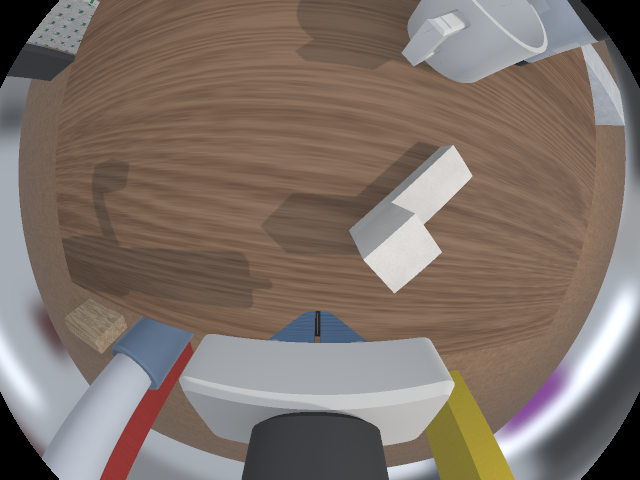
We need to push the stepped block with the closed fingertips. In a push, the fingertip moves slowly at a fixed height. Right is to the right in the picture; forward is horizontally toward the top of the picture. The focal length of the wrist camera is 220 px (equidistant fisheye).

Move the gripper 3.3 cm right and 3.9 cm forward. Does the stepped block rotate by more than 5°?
No
